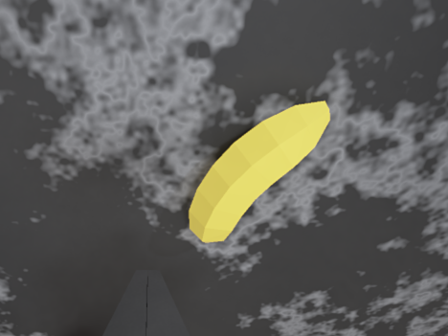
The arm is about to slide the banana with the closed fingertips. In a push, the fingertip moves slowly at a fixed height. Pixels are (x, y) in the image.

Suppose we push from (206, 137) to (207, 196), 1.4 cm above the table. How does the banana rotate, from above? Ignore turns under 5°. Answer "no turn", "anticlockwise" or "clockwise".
anticlockwise
